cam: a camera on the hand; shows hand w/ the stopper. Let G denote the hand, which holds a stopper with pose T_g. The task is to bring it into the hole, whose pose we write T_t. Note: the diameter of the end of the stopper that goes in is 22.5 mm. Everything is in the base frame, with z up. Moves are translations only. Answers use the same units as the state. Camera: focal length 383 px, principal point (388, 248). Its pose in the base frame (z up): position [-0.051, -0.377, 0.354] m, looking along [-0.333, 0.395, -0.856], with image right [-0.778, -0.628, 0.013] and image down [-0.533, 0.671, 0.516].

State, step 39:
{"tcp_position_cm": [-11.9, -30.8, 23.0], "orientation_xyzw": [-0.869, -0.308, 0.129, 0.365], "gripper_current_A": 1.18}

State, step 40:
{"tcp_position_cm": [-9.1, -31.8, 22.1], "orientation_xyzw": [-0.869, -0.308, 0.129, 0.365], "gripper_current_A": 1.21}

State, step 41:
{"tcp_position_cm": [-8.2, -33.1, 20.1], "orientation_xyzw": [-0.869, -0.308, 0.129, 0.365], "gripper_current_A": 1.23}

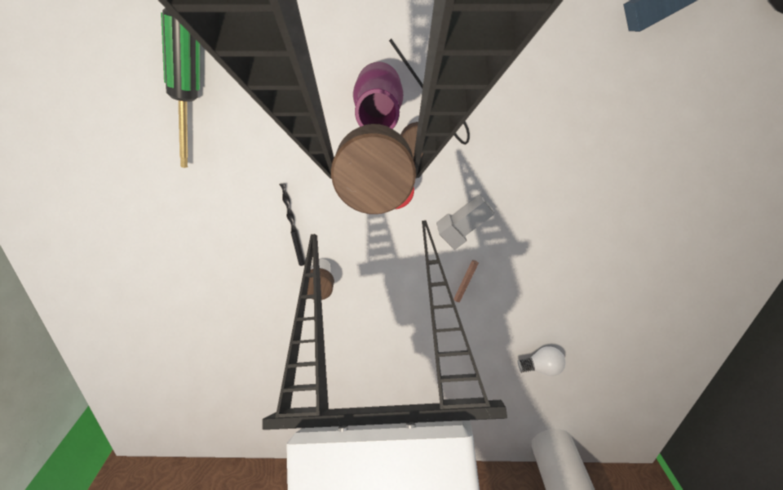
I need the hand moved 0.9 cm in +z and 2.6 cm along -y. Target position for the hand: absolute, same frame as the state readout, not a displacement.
[-8.2, -35.7, 21.0]
